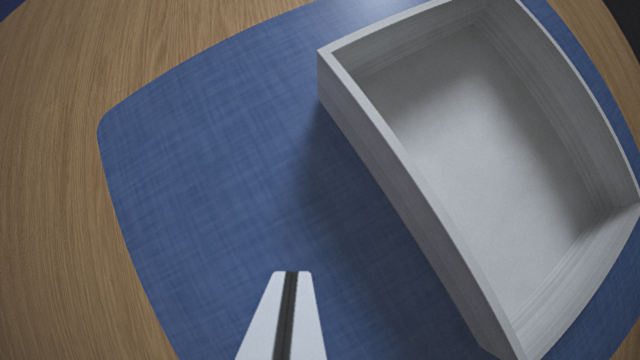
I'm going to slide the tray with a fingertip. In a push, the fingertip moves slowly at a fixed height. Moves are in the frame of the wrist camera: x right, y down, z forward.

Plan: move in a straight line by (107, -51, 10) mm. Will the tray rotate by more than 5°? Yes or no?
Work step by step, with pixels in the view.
The push goes from (292, 276) to (533, 141).
In the view, it goes mostly right.
The center of mass is at (505, 154). Projected to the push's height, it's at (531, 140).
The push's line passes through the center of mass.
Pushing right, through the center of mass, slides it with almost no turn.
Answer: No

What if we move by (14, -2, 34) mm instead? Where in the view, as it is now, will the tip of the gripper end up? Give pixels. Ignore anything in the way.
(330, 248)

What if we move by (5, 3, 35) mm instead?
(310, 259)

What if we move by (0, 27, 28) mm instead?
(299, 310)

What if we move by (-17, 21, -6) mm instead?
(245, 334)

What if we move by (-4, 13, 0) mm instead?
(283, 308)
